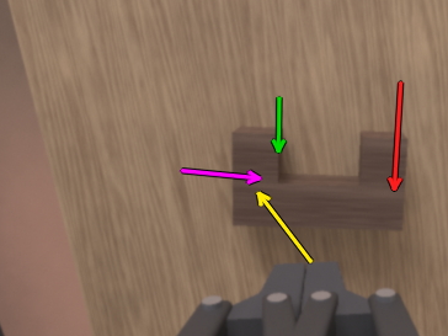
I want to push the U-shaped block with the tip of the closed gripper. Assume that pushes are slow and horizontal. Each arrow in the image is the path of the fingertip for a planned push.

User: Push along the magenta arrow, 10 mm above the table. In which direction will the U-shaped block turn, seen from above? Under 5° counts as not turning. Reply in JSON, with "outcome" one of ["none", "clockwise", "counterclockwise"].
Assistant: {"outcome": "none"}
